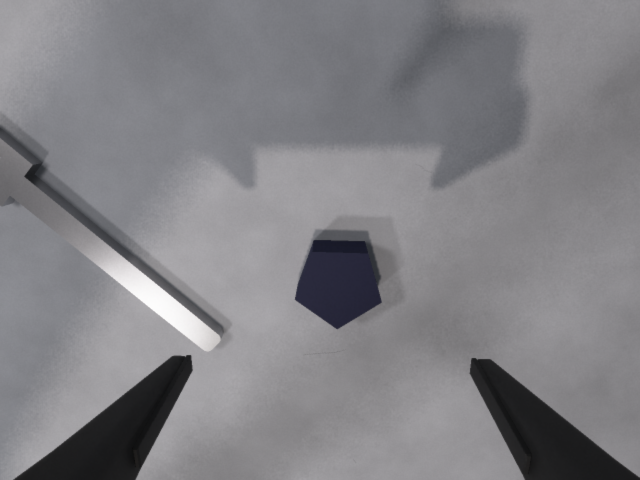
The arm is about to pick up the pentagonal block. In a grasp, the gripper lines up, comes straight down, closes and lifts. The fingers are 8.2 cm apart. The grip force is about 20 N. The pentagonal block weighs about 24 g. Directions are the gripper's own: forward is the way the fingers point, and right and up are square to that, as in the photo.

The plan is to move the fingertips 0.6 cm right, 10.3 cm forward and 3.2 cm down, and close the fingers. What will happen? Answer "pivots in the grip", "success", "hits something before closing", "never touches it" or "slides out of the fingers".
slides out of the fingers
